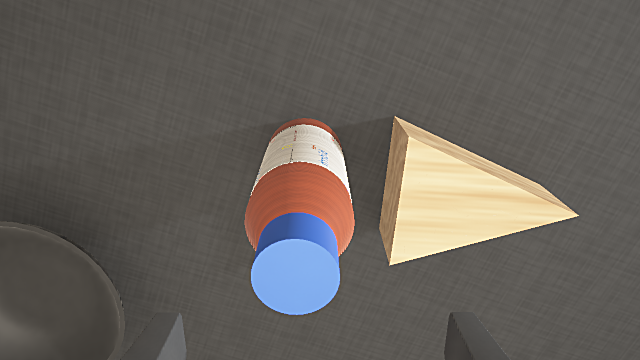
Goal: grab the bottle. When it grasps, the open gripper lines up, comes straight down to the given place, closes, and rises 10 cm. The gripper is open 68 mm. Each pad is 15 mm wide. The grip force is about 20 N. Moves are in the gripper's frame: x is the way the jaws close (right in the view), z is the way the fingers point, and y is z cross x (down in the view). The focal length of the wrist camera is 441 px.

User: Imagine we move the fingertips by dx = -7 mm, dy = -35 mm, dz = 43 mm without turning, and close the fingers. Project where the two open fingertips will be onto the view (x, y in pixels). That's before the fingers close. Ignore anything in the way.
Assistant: [186, 153] and [398, 153]

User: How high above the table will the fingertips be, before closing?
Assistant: 106 mm

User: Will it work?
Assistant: No

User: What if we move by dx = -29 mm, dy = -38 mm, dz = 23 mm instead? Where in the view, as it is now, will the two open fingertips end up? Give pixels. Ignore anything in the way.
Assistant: [87, 165] and [334, 165]

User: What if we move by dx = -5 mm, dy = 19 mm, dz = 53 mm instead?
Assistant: [213, 280] and [389, 280]
